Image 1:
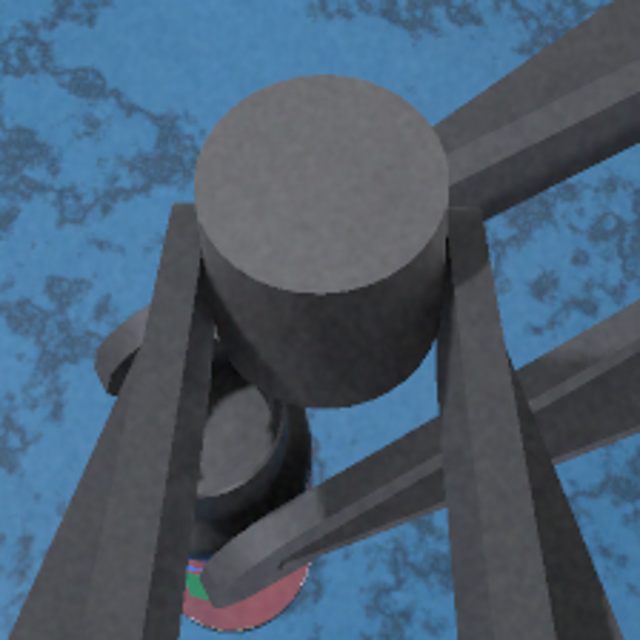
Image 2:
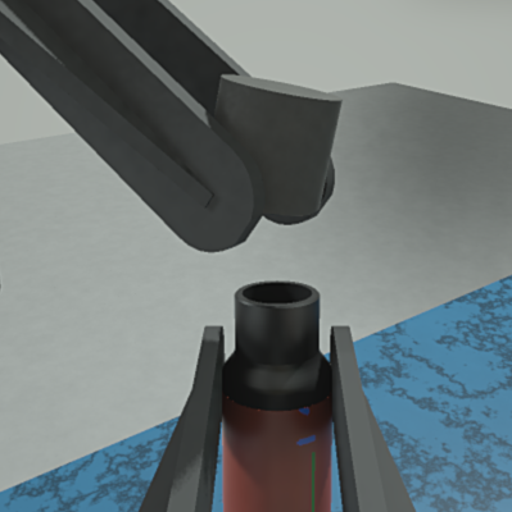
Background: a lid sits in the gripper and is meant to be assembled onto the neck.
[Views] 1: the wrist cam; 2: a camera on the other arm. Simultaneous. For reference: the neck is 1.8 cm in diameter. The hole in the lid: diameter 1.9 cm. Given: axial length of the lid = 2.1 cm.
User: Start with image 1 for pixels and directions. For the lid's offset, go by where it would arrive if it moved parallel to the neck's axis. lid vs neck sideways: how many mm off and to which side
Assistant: 13.3 mm, right
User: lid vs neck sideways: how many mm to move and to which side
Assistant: 13.3 mm, left
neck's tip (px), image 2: (277, 292)
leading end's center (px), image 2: (260, 197)
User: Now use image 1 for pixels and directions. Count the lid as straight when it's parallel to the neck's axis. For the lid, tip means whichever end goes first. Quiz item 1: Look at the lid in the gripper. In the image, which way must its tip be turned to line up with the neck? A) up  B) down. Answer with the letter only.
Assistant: A
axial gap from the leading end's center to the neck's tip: 22.7 mm
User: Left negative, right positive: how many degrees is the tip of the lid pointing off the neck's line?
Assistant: 2°
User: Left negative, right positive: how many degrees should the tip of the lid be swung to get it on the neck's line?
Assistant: -2°
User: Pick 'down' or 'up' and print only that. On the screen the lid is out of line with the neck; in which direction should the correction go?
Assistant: down
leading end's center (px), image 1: (327, 300)
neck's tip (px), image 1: (201, 407)
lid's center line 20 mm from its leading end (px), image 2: (281, 91)
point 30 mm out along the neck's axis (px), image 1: (181, 321)
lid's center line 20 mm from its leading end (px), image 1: (321, 182)
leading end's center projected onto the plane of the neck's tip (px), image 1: (326, 366)
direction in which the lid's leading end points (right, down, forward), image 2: [-0.19, 0.96, 0.20]
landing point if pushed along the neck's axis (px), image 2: (260, 315)
